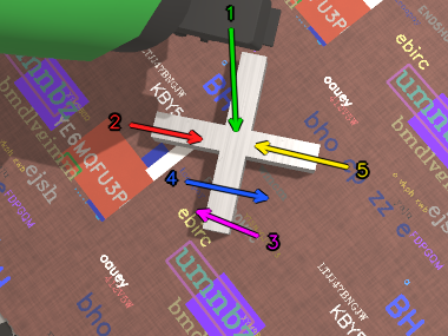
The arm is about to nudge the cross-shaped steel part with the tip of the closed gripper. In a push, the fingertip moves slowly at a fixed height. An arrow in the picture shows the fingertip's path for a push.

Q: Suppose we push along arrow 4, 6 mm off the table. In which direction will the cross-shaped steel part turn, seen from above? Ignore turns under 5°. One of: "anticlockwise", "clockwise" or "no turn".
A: anticlockwise
